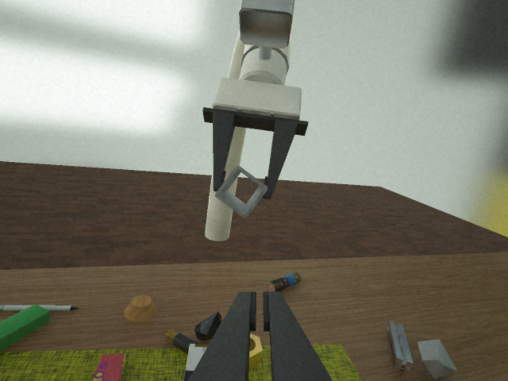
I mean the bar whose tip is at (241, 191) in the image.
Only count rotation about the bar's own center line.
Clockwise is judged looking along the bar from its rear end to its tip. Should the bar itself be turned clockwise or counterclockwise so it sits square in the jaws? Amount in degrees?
clockwise, 29°

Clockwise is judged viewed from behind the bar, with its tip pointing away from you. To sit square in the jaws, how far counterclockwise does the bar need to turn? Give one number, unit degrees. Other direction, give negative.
-29

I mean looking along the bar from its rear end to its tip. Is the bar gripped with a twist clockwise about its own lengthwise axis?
no

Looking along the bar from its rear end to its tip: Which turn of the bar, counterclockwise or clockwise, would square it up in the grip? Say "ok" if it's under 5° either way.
clockwise
